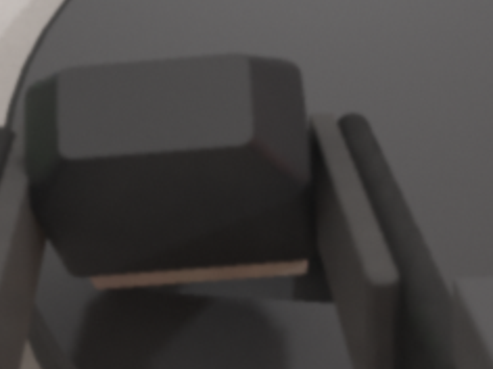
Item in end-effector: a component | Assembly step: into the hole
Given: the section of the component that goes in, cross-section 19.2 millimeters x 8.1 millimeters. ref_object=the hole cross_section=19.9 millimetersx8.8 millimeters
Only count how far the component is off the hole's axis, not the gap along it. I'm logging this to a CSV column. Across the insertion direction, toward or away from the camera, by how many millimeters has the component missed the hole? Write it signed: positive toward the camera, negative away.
1.2
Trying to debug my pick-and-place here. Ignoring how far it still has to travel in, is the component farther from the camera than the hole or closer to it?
Closer
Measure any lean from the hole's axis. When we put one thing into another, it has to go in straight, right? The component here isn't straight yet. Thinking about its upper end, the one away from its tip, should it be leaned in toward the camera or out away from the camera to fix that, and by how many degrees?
Out away from the camera, 6.2 degrees.
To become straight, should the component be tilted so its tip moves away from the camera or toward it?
It should be tilted so its tip moves toward the camera.
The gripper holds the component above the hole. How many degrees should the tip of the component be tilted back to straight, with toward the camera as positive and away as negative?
+6.2°
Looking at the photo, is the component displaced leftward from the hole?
Yes
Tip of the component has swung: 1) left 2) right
2
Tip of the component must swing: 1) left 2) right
1
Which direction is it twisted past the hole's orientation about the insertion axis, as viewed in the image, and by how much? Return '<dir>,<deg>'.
counterclockwise,5.7
